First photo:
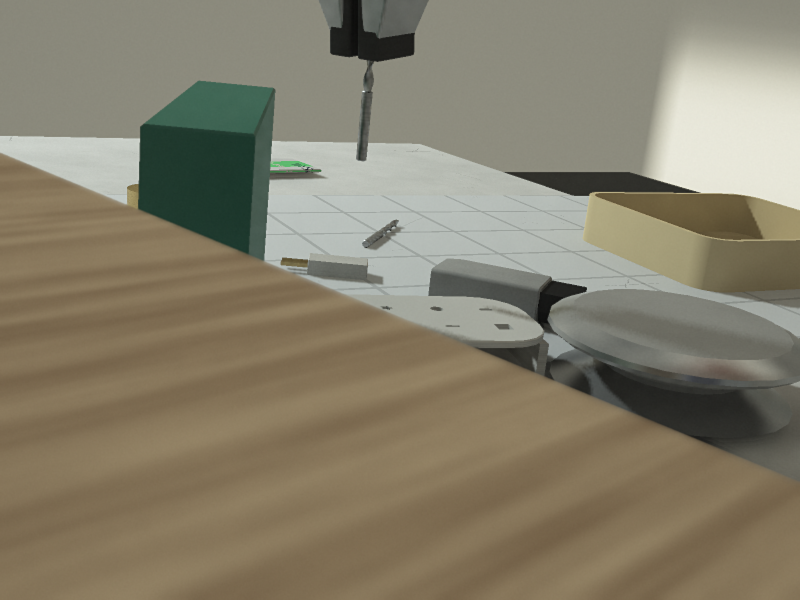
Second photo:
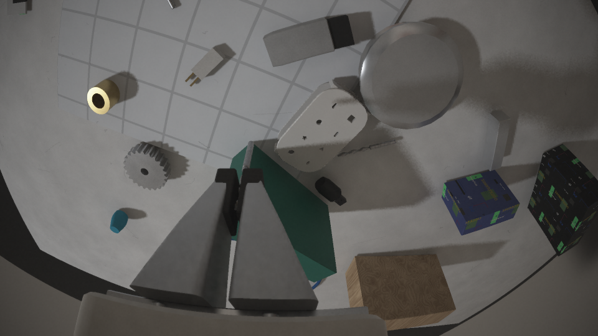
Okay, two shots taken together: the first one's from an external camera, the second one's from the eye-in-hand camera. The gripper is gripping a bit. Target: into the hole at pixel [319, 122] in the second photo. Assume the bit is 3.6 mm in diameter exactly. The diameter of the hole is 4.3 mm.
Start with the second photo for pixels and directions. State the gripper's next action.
Shift the bit 43.5 mm to the right and 7.2 mm away from the viewer. Then slide it straight in.
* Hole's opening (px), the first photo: (436,308)
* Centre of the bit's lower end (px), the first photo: (361,160)
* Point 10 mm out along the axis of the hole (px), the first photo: (440,278)
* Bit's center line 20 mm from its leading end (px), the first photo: (366,101)
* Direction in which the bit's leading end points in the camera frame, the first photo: [-0.10, 0.95, 0.29]
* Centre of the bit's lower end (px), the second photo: (251,143)
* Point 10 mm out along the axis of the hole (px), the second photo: (320,129)
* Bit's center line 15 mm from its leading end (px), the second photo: (247,158)
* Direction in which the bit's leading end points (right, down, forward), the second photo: [-0.03, -0.62, 0.78]
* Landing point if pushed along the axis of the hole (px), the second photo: (258,112)
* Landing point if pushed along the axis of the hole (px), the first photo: (350,272)
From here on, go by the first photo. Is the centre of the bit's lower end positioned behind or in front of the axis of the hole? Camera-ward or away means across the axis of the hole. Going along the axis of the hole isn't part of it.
Behind
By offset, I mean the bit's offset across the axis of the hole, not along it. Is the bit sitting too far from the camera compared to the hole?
Yes
